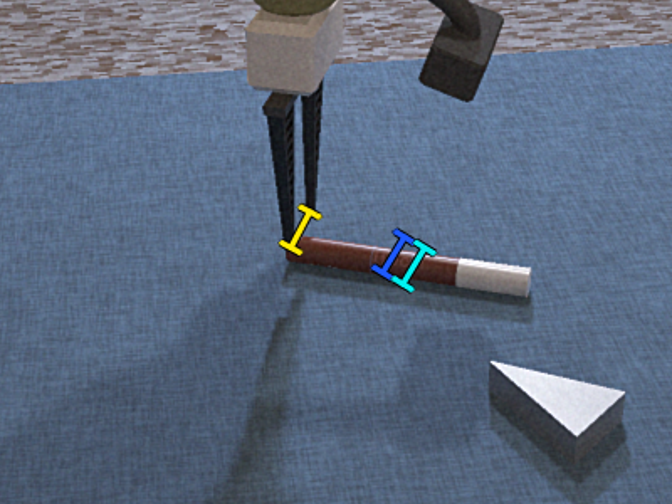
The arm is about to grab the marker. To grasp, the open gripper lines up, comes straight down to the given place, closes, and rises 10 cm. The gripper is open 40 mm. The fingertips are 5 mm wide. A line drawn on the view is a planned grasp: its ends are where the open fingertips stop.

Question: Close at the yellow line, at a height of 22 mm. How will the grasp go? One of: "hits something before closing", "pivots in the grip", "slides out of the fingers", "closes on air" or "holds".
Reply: closes on air
